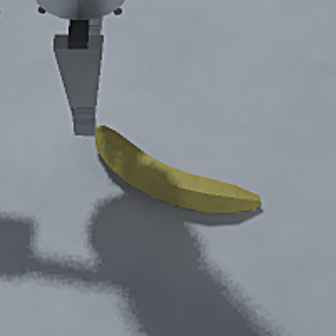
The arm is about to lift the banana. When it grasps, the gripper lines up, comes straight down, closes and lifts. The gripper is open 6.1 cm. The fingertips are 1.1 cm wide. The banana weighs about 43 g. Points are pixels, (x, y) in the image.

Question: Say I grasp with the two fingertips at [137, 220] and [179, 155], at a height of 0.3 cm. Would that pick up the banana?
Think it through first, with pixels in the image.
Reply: Way in: clear.
The fingers overlap it by 2.0 cm from their tips.
Width at the pads: 2.7 cm
Once gripped, the pads press on it head-on.
Weight: about 43 g
Center of mass: [165, 177], 0.5 cm horizontally from the middle of where it's gripped
The pads can hold that.
Answer: Yes
